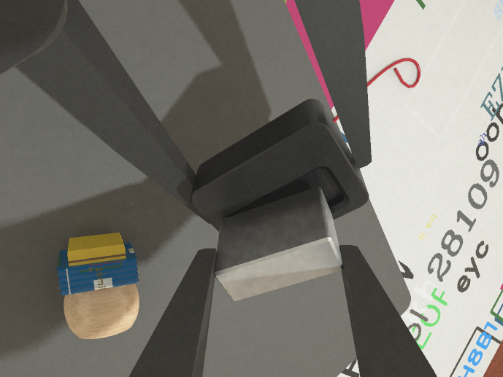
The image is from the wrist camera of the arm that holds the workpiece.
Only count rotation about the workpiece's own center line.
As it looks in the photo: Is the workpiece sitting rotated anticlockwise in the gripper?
yes
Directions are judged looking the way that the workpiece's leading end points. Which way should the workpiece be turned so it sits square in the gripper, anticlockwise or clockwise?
clockwise
